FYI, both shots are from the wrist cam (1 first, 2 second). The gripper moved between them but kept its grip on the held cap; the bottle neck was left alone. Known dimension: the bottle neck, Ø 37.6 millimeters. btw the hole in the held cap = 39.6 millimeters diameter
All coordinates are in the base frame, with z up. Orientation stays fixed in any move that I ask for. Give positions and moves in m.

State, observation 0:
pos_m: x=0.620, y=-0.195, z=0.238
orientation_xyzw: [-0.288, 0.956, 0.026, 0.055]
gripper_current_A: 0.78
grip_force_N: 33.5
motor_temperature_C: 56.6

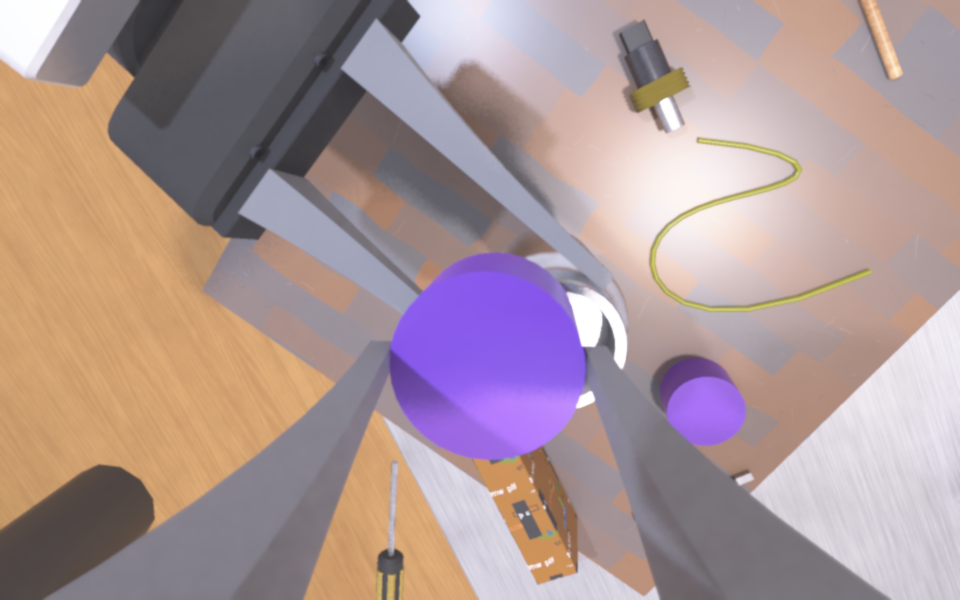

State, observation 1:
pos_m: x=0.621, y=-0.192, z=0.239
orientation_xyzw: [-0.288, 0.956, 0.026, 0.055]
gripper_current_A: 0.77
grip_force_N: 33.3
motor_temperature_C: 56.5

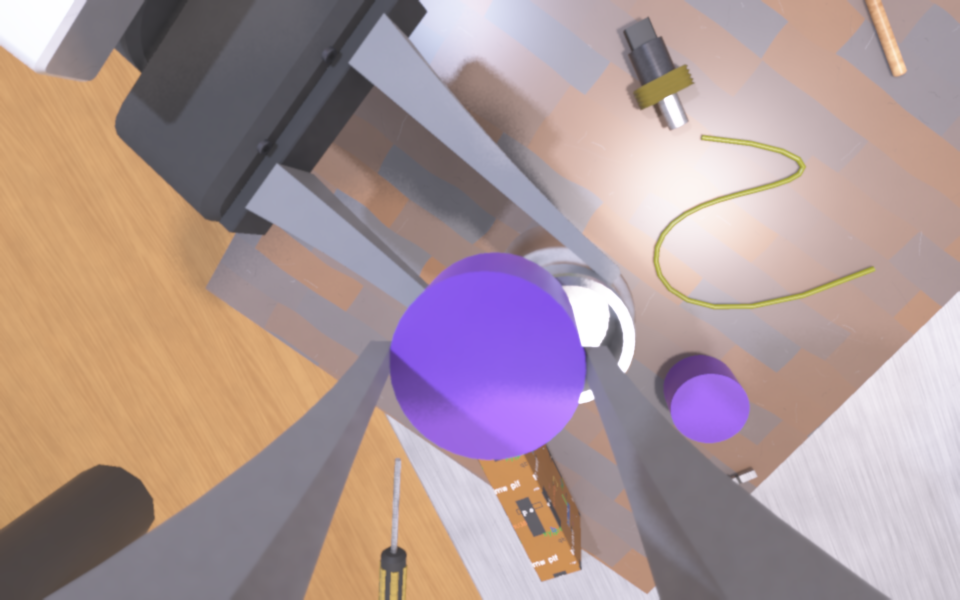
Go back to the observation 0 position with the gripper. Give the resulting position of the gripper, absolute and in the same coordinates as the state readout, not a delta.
x=0.620, y=-0.195, z=0.238
